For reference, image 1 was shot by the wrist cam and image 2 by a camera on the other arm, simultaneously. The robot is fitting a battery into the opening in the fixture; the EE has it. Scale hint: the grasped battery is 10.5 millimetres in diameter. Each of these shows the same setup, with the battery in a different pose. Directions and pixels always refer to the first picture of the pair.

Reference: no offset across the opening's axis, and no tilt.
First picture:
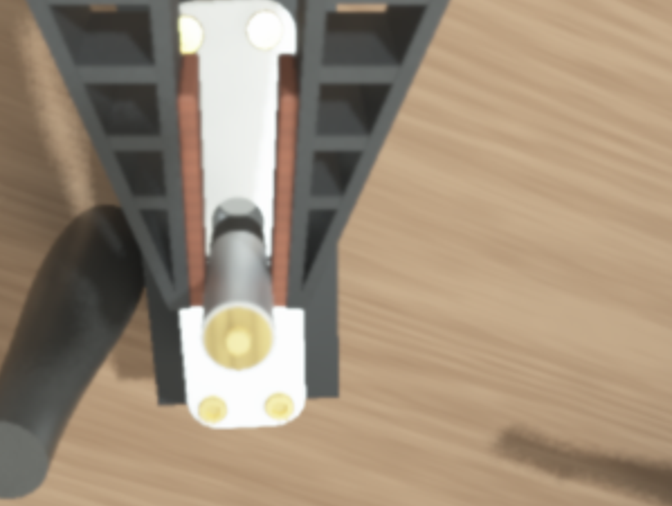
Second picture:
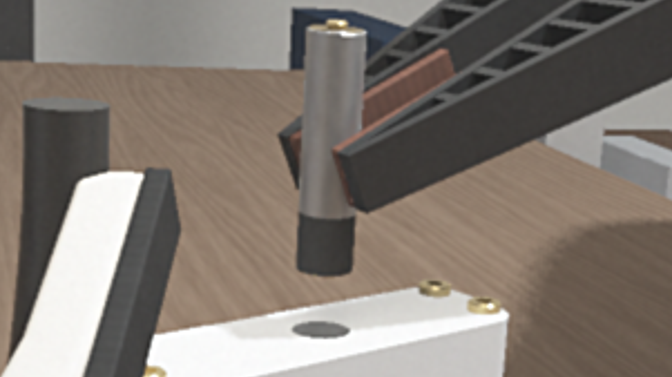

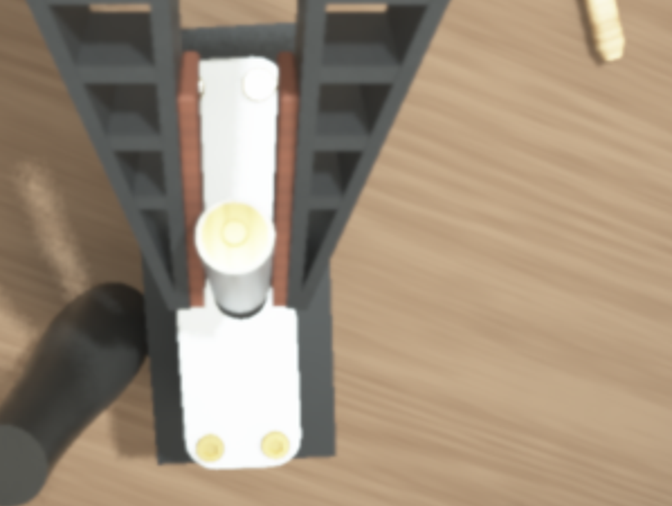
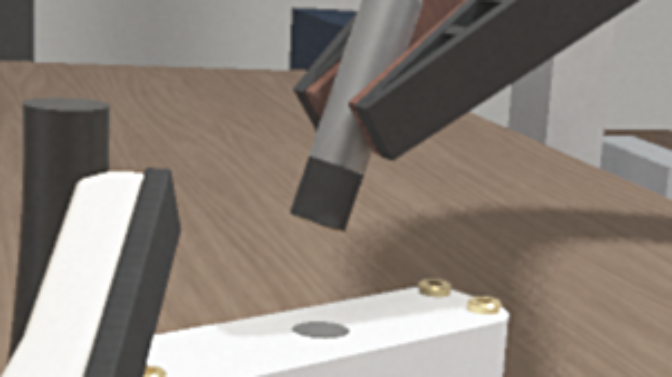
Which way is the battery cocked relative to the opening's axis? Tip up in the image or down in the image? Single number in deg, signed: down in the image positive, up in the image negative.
20

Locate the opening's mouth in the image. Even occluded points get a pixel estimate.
(235, 261)

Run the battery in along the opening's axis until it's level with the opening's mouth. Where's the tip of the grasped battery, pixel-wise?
(241, 276)

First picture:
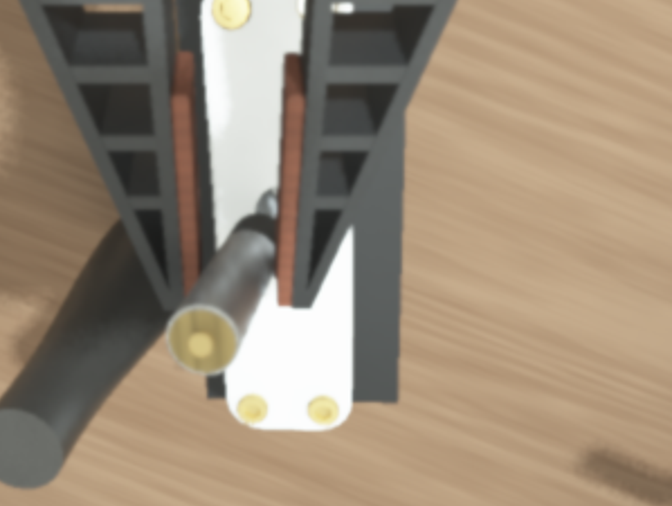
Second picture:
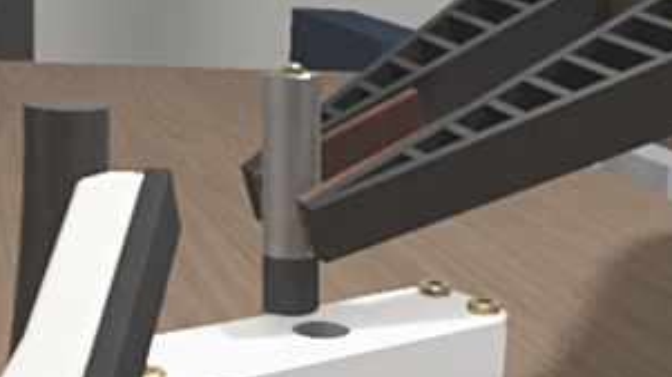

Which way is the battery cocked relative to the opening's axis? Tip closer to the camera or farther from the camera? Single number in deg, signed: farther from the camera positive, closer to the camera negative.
-1

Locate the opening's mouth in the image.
(284, 213)

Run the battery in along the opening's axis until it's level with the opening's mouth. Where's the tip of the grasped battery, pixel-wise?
(261, 234)

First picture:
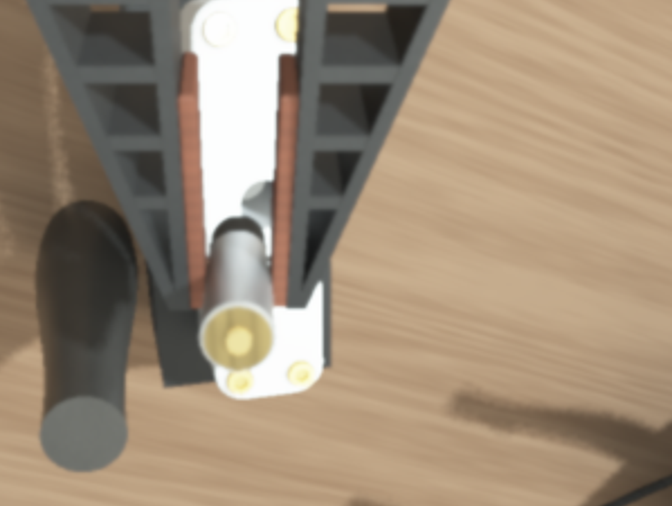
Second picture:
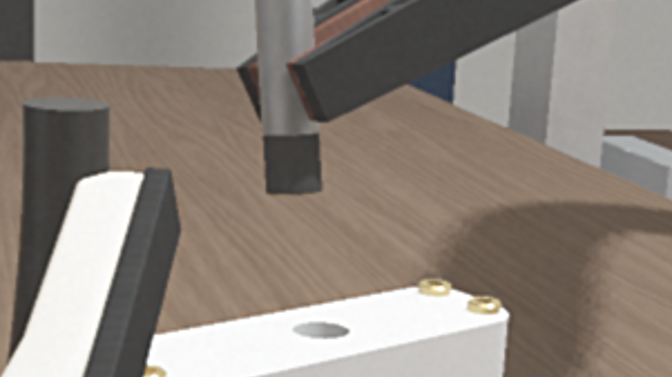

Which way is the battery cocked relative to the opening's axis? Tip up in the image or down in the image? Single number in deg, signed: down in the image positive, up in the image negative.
0

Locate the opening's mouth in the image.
(264, 204)

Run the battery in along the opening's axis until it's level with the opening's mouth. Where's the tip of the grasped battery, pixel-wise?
(219, 208)

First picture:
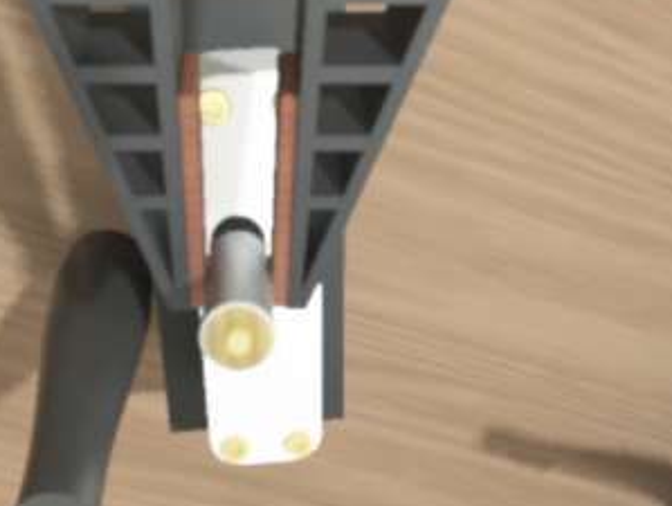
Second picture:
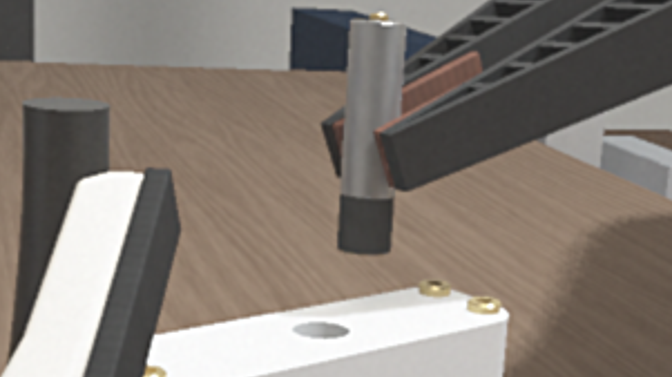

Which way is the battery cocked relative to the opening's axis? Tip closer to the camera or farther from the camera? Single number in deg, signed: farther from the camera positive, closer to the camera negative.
4

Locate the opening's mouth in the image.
(261, 279)

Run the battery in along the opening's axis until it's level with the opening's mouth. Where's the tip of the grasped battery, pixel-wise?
(234, 219)

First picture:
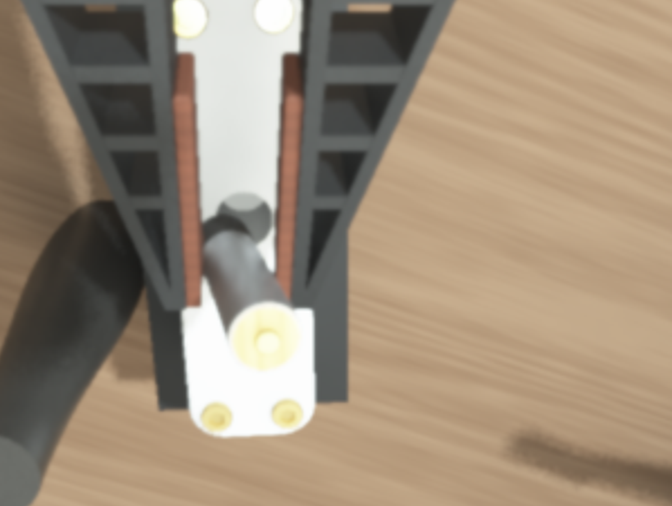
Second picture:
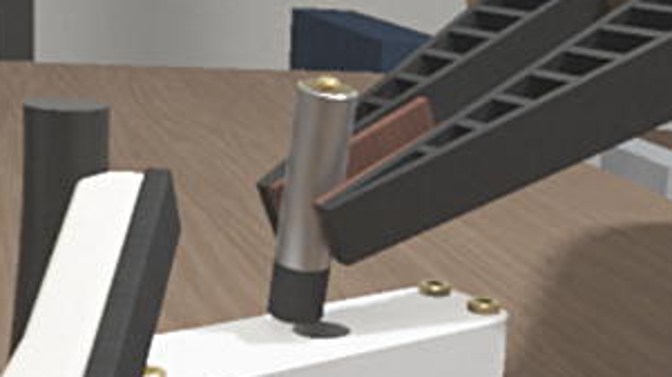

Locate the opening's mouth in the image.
(244, 220)

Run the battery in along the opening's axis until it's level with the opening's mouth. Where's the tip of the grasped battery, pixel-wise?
(222, 236)
